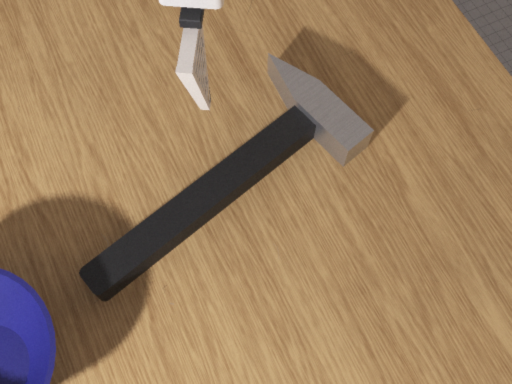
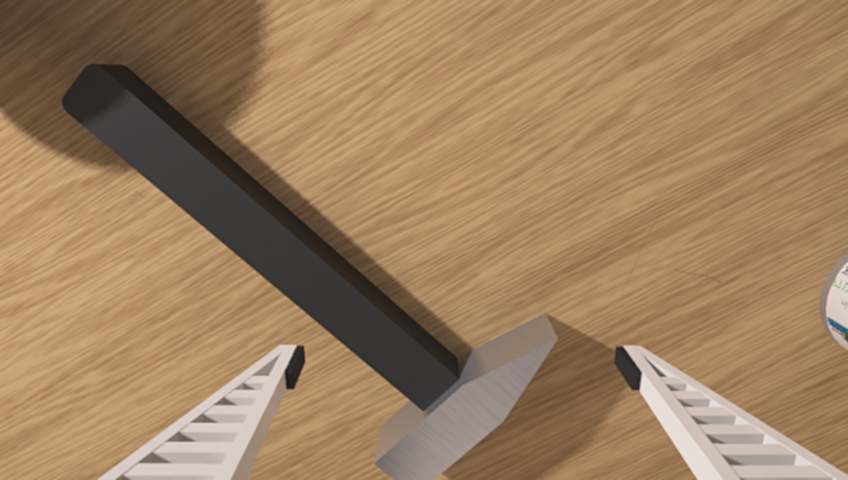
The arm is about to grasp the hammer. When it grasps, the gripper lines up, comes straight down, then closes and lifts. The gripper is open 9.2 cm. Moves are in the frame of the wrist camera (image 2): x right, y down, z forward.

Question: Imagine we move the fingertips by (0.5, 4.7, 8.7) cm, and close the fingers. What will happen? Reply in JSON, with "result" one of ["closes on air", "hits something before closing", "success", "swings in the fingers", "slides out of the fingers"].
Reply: {"result": "closes on air"}
